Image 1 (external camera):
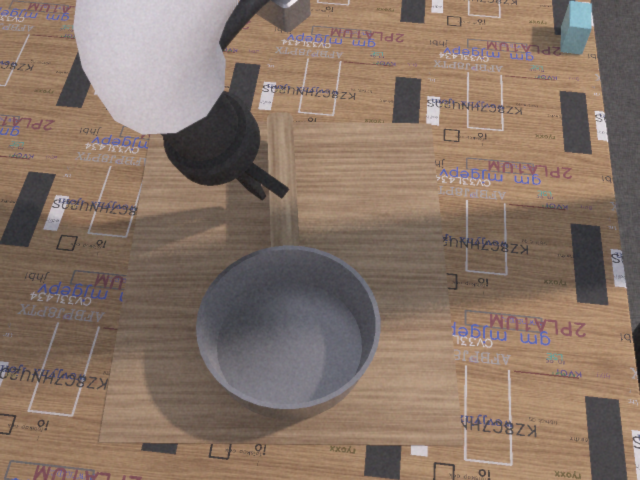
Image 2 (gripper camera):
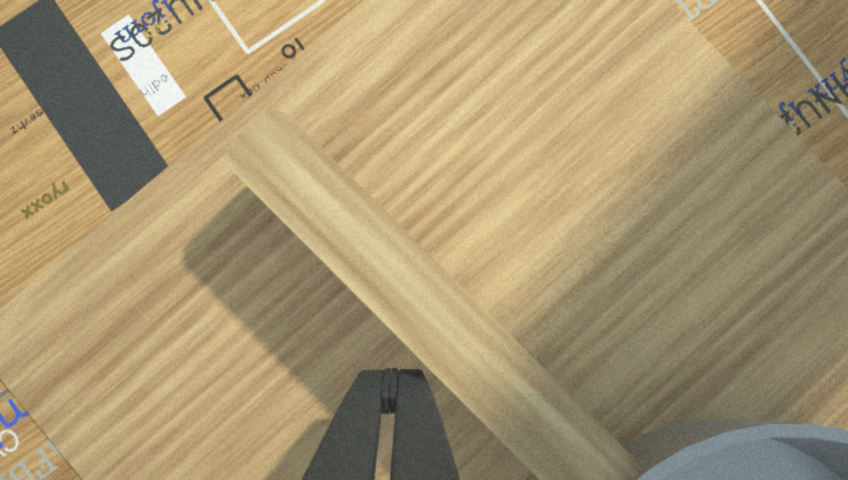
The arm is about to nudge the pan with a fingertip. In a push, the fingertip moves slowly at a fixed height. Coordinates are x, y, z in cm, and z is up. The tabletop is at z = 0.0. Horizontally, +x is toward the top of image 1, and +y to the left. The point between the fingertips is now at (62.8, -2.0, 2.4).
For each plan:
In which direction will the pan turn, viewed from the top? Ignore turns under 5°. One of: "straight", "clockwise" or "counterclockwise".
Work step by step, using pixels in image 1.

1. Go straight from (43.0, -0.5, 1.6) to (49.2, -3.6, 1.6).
Center of mass: (288, 322)
Path: (222, 430) to (271, 347)
Looking along the push, its line passes 0.1 cm left of the center of mass.
That leaves almost no lever to turn it.
Answer: straight
